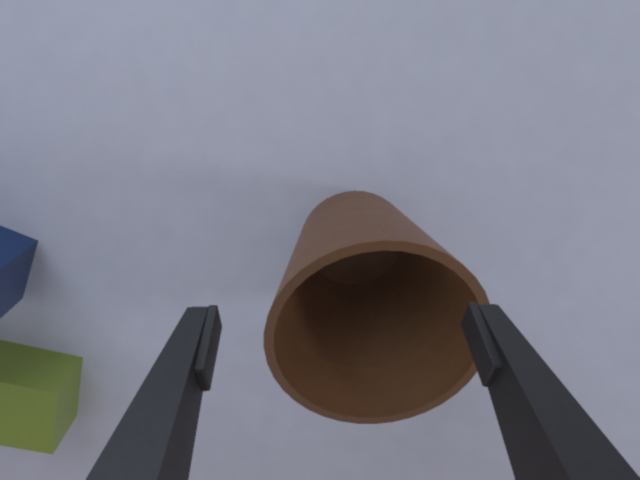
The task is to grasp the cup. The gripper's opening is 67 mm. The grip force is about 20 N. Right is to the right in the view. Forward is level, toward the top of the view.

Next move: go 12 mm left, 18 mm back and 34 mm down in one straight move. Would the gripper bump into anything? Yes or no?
No
